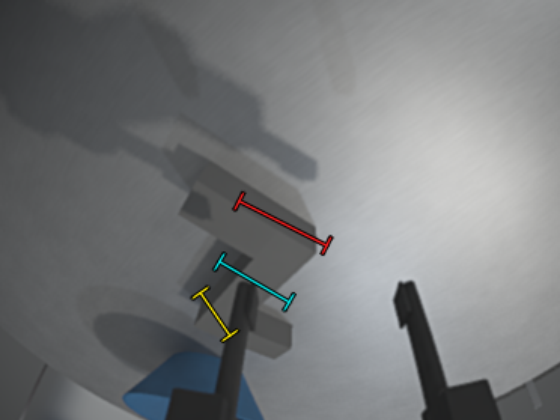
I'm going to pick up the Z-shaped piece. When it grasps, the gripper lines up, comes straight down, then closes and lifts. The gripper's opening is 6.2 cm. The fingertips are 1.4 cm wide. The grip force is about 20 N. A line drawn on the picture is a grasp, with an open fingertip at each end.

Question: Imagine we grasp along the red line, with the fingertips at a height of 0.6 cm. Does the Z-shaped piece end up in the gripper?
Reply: No.
